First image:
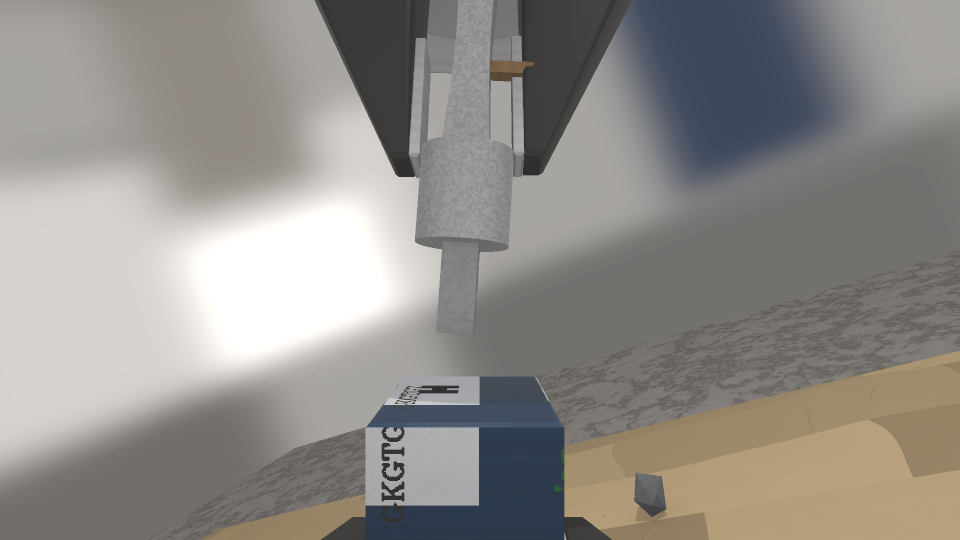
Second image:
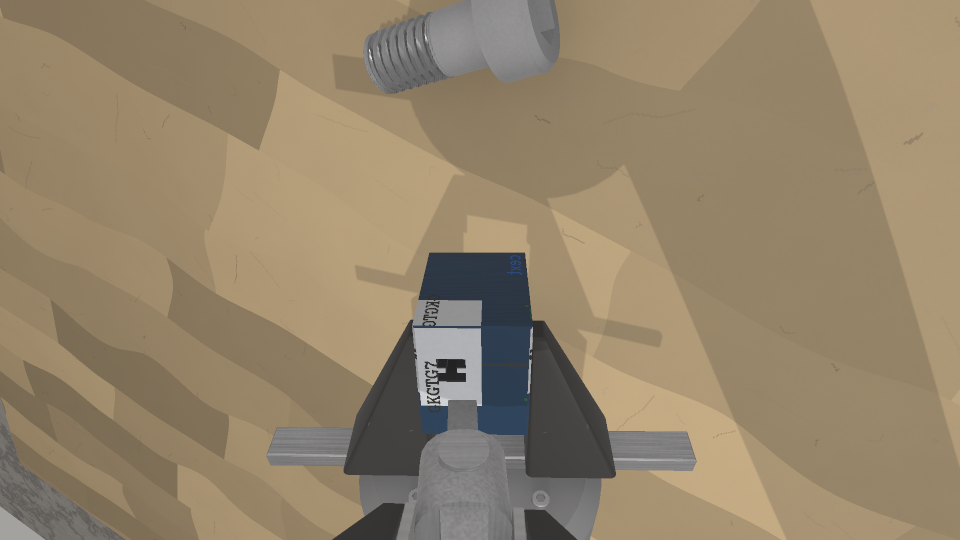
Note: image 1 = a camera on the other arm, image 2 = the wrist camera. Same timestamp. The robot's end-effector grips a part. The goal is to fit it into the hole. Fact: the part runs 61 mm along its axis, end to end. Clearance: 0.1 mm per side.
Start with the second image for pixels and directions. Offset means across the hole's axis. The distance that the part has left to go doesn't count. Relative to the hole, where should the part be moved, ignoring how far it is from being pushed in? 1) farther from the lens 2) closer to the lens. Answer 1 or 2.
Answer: 2

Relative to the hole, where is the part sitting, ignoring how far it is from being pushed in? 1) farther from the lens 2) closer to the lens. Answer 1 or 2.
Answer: 1

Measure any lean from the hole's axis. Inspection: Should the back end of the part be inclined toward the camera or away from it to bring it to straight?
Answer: The back end should be inclined 5.4° away from the camera.

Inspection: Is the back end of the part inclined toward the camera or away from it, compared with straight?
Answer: The back end is inclined 5.4° toward the camera.

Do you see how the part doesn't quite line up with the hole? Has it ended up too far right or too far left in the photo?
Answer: It's ended up too far right.

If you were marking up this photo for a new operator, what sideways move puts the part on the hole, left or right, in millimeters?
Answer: Left, 3 mm

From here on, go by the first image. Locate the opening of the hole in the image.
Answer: [439, 389]

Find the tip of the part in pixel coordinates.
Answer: [455, 333]

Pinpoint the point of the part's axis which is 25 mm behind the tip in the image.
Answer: [467, 163]

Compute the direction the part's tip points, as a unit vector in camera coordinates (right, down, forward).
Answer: [-0.06, 0.99, -0.10]

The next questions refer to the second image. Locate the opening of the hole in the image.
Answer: [451, 370]

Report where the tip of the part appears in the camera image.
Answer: [462, 410]

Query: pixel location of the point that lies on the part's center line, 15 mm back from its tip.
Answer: [462, 473]

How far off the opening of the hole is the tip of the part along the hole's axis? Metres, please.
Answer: 0.009 m

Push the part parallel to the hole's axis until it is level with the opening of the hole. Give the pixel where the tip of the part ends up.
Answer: [464, 379]

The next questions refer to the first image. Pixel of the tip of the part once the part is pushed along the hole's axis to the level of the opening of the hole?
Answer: [455, 392]
